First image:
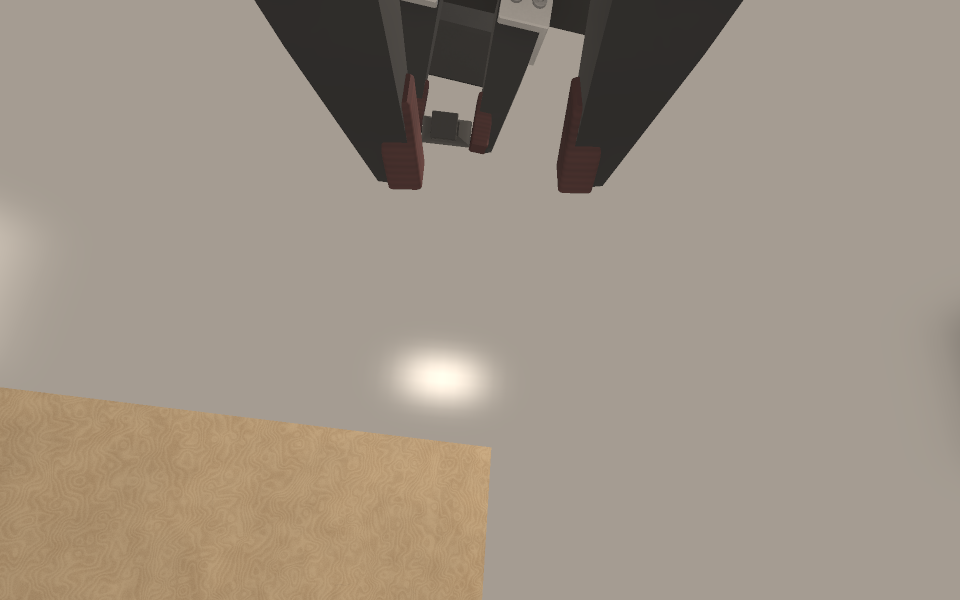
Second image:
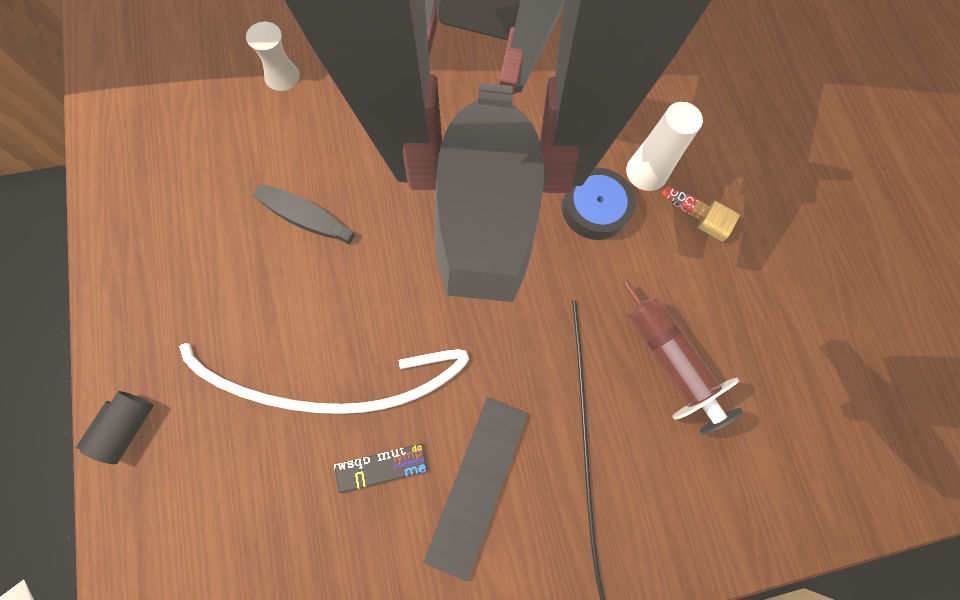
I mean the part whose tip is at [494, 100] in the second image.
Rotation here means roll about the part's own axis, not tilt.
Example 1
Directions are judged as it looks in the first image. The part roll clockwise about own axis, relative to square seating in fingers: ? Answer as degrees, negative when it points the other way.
-5
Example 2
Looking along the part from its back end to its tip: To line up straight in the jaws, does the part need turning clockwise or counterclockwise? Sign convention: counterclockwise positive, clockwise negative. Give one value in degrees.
5
